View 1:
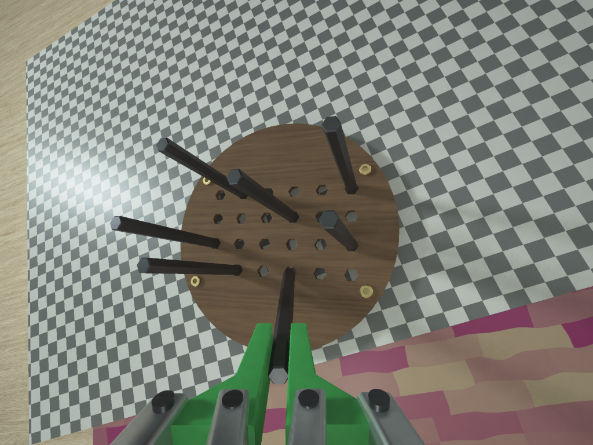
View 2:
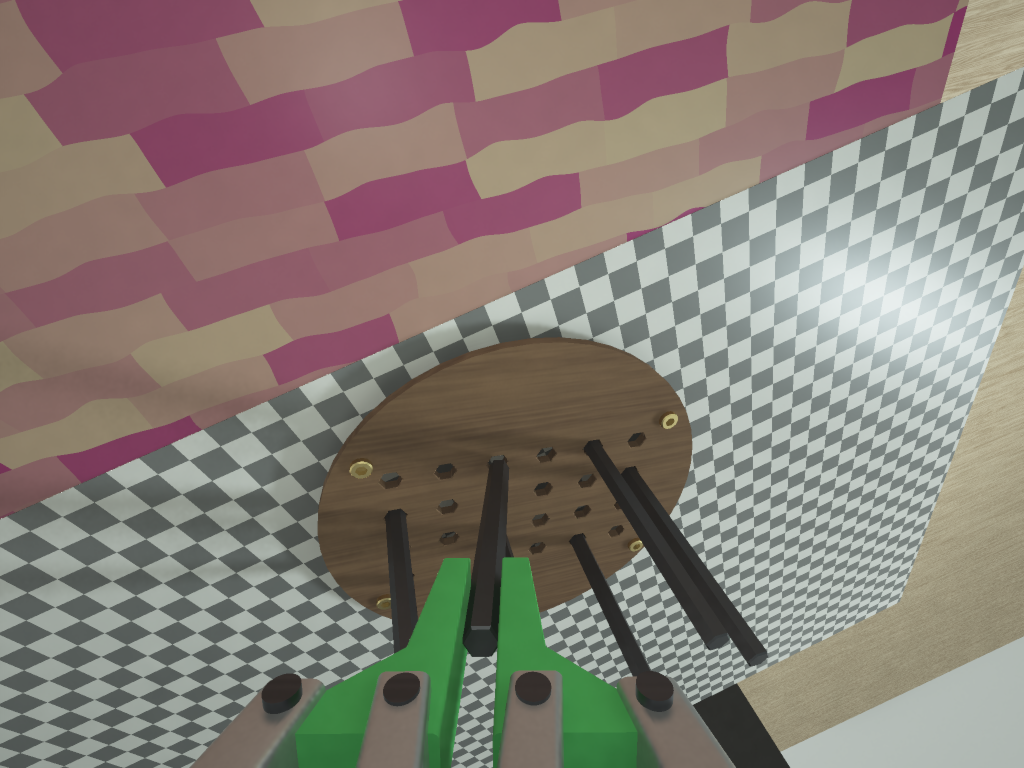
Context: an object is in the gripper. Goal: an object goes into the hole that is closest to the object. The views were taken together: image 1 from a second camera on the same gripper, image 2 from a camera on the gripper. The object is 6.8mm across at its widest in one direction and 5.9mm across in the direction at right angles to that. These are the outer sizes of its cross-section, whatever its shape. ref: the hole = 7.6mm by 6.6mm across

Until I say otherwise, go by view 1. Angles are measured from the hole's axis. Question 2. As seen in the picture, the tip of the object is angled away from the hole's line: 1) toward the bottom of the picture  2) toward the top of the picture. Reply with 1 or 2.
2
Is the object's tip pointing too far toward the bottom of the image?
No
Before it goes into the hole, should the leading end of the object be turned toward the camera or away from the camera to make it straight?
toward
